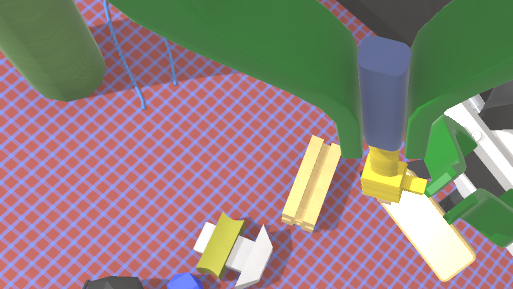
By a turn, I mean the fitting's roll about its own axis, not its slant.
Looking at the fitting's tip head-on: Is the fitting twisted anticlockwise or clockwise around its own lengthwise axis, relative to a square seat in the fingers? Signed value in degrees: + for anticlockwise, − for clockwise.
15

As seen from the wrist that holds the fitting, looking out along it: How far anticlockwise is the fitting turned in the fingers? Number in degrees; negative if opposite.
-15

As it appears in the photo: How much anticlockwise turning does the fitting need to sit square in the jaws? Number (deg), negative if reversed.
15
